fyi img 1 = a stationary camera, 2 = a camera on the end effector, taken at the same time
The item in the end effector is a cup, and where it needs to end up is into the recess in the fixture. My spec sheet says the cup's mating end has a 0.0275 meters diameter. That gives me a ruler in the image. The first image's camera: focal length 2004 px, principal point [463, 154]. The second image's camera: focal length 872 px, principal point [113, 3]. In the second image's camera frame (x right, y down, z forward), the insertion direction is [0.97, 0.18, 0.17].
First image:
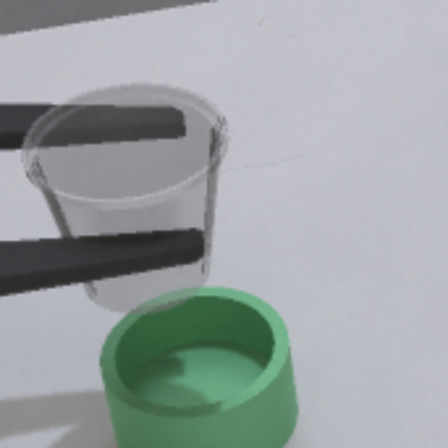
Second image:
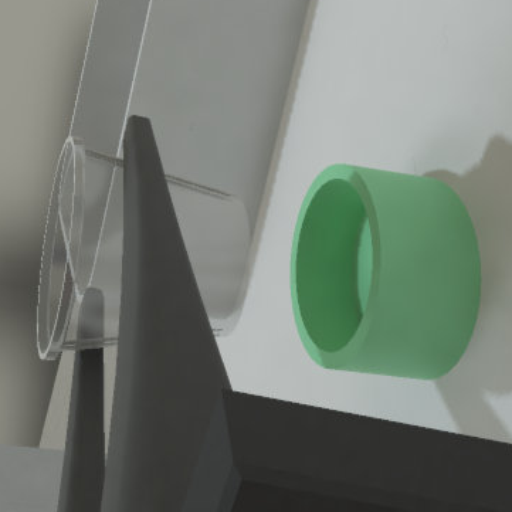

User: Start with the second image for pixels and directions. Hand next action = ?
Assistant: Swing the cup's tail end 2° closer to the camera, pivoting on its leading end. Move the cup 3.0 mm up in the image and 6.7 mm farther from the camera. Then push it straight in.
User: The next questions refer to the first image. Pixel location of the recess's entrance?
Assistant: [194, 349]
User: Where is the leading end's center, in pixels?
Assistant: [146, 272]
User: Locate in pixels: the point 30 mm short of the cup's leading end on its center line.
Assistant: [128, 160]
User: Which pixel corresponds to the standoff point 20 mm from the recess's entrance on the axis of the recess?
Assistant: [182, 283]
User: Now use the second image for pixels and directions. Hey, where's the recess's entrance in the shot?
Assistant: [330, 262]
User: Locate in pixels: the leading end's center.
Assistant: [227, 264]
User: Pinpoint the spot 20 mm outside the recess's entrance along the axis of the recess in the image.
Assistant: [242, 250]
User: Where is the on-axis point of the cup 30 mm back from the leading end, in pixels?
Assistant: [81, 246]
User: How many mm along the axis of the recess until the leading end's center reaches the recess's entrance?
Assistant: 25.5 mm
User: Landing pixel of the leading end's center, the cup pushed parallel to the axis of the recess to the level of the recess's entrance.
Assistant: [344, 279]
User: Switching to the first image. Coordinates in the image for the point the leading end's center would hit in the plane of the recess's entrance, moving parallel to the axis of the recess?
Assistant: [162, 358]
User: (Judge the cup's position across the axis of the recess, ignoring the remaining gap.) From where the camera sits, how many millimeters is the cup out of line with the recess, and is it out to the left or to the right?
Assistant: 7.3 mm, to the left
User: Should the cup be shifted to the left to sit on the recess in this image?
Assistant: No
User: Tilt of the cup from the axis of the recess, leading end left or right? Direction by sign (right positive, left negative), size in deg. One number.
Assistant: -1
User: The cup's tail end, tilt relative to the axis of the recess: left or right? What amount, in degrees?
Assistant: Right, 1°
